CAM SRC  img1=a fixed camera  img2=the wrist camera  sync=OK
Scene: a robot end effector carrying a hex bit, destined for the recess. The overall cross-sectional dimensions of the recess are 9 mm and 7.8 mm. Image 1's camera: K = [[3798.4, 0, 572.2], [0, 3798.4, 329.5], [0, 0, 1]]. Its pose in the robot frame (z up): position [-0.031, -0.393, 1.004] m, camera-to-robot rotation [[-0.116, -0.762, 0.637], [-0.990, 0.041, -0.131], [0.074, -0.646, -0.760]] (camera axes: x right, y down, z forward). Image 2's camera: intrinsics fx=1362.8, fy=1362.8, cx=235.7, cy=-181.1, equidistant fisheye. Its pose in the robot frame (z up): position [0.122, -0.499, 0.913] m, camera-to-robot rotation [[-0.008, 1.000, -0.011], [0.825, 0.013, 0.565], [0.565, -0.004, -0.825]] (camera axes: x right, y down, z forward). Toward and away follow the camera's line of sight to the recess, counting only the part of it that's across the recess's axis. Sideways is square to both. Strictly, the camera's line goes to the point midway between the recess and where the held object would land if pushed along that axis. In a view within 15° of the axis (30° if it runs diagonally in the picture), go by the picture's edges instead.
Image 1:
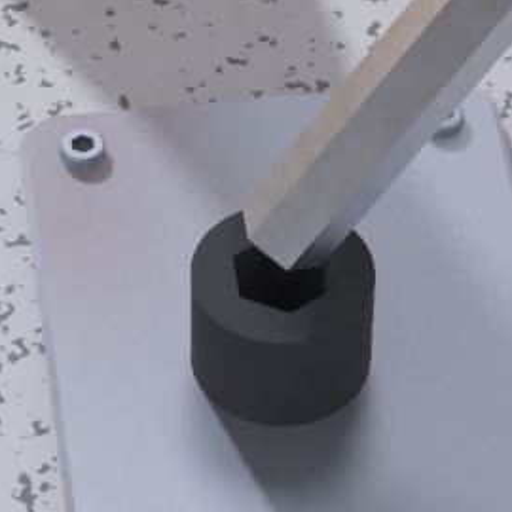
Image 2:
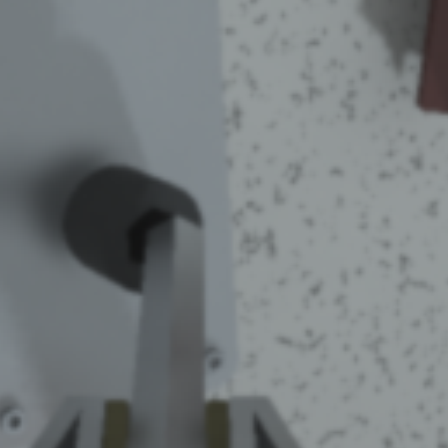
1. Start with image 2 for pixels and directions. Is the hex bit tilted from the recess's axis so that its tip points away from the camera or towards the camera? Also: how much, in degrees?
27° away
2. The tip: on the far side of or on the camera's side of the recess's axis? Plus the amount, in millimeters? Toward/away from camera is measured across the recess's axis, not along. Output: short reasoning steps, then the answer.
Image 2: tip at [176, 243], recess at [154, 239]
Image 1: tip at [277, 239], recess at [282, 272]
Let g be the gap along the axis, d the offset away from image 2's camera, and s the offset downward in image 2
s ≈ -0.7 mm
In image 2 it looks 2.8 mm out along the axis: 0.57 g + 0.82 d = 2.8
In image 1 it looks -0.5 mm across the axis (right is positive): -0.9 d + 0.43 s = -0.5
Solving: g = 4.6 mm, d = 0.2 mm
Answer: 0.2 mm to the far side
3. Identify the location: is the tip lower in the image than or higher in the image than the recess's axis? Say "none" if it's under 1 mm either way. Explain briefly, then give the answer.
Tip at [176, 243], recess at [154, 239]
Gap along the axis ≈ 4.6 mm
Pushed straight in, it lands at [157, 234]
Its miss has a component of 5.3 px up in the image
Scale that way ≈ 7.66 px/mm
Offset = 5.3 / 7.66 = 0.7 mm
Answer: none
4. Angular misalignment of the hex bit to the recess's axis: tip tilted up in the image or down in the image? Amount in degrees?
21° up
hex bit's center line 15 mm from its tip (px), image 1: [381, 117]
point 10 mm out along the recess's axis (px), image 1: [284, 190]
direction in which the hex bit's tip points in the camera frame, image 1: [-0.59, 0.64, 0.50]
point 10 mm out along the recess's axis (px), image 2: [196, 259]
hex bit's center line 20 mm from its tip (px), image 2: [173, 311]
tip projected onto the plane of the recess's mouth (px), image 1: [276, 277]
